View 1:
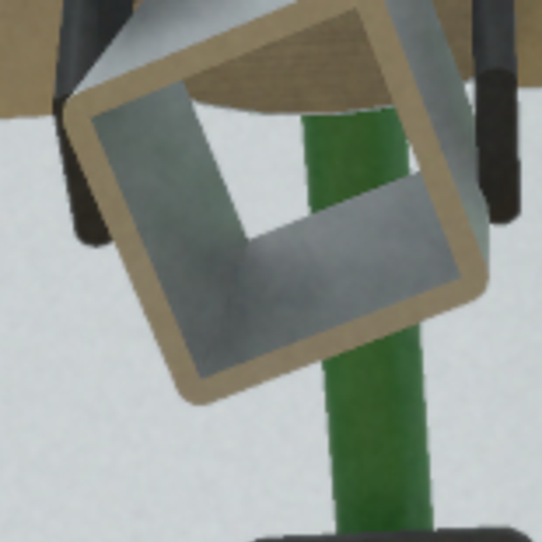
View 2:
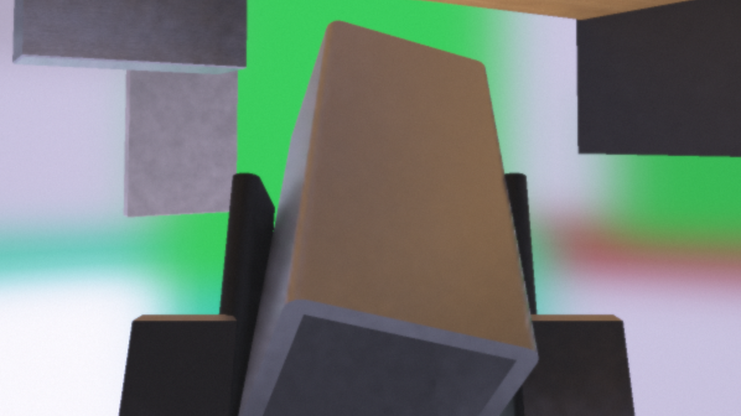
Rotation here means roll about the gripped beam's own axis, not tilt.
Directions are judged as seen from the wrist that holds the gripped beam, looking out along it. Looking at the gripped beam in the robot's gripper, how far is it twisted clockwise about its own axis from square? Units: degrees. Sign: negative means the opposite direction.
19
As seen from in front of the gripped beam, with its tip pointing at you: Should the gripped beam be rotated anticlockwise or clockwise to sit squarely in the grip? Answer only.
clockwise
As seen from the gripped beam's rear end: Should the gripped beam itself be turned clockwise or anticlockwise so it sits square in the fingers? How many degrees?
19° anticlockwise
